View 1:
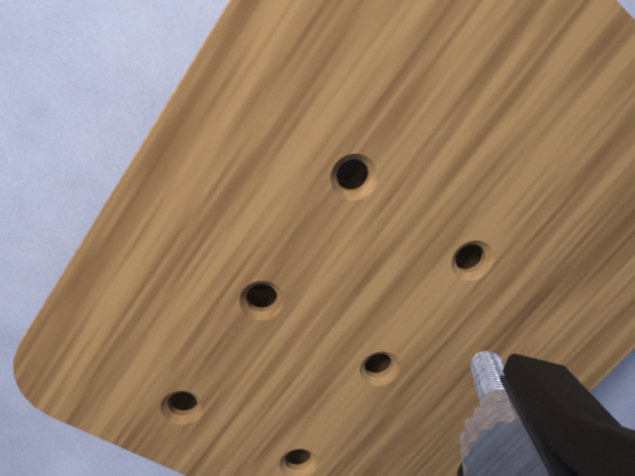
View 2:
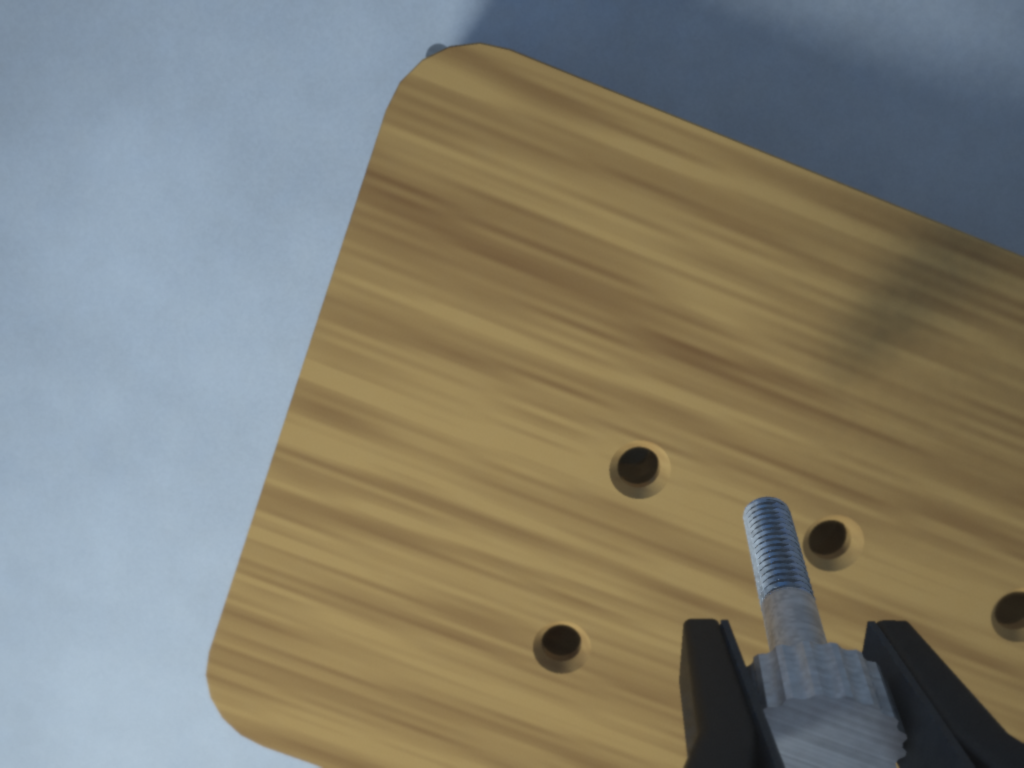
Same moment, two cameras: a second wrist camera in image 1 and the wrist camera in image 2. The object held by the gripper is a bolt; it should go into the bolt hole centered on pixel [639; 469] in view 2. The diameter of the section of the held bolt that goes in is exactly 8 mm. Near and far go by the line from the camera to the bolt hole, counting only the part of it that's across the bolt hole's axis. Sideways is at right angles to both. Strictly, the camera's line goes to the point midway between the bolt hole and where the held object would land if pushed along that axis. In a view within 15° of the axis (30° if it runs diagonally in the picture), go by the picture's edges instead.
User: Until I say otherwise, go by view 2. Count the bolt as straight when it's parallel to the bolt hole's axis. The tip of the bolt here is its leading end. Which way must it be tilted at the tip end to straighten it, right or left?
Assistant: left
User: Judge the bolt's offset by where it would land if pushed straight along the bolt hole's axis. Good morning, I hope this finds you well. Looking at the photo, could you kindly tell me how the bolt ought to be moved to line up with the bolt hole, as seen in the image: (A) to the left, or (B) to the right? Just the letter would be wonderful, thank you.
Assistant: A
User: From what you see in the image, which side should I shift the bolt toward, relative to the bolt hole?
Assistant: The left
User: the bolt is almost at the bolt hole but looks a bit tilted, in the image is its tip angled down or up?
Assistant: its tip is angled up.
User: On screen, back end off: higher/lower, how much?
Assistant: Lower, 19°
